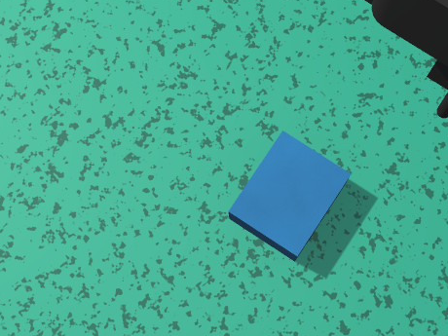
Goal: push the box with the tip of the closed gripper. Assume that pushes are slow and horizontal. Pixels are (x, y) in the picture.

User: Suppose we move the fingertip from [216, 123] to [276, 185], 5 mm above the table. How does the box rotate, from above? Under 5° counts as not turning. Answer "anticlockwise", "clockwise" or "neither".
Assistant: neither
